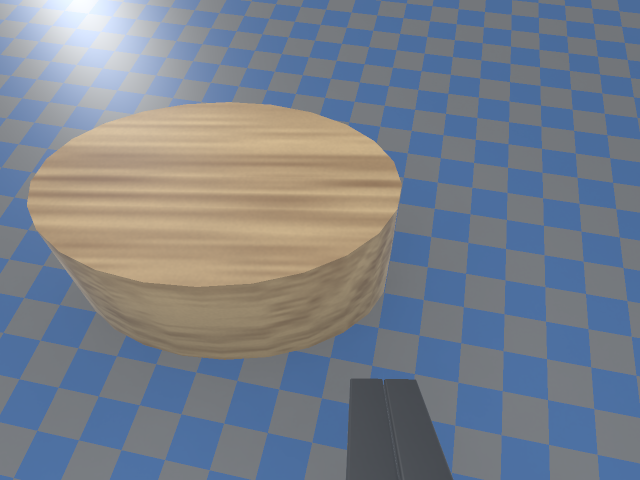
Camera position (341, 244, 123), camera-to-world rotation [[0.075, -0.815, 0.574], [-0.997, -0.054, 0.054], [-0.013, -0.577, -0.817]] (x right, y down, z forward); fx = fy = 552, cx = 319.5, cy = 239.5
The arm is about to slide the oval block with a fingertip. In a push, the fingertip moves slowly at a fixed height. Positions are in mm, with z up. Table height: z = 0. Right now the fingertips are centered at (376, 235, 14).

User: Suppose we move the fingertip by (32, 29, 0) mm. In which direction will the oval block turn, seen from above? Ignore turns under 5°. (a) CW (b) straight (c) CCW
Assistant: b

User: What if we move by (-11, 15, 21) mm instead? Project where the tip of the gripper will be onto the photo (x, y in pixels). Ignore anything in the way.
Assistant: (297, 437)

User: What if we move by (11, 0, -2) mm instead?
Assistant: (381, 365)
